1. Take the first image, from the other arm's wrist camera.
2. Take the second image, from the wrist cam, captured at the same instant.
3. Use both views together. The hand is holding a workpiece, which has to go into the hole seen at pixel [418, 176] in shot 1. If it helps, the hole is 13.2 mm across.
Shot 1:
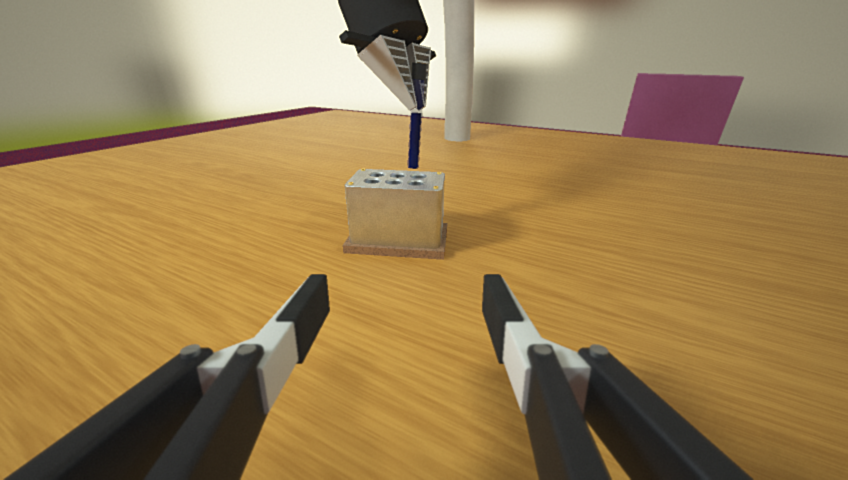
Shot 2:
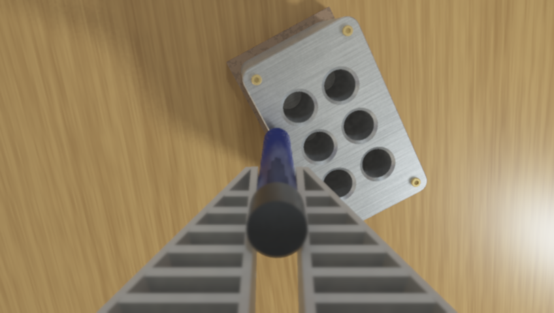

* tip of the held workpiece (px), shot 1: (413,167)
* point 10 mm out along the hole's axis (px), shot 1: (418,165)
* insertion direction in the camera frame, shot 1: [-0.01, 0.89, 0.46]
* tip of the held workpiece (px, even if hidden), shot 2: (276,140)
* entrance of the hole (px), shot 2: (299,107)
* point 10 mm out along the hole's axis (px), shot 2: (302,111)
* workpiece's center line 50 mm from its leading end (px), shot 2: (276,176)
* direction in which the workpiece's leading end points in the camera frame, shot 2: [0.00, -0.25, 0.97]
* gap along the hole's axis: 3 mm
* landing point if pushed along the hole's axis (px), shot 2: (276,138)
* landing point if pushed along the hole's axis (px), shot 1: (413,171)

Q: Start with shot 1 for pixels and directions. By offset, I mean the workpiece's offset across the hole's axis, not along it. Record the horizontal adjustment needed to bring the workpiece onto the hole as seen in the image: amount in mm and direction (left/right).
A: 5 mm right

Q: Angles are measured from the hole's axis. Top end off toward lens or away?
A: away

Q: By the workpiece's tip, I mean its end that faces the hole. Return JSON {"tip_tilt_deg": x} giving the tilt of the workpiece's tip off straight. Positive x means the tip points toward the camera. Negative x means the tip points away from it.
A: {"tip_tilt_deg": 4}

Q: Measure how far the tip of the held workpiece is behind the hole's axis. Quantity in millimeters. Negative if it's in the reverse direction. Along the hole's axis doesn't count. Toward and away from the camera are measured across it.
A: 15

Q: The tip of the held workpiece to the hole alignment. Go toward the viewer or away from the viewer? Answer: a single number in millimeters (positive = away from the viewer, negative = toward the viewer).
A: -15

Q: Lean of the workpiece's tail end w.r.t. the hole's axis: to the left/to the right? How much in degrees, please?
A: right, 4°

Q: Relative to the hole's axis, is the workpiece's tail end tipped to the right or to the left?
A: right

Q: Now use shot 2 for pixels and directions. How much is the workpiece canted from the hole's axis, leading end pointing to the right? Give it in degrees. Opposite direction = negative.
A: 5
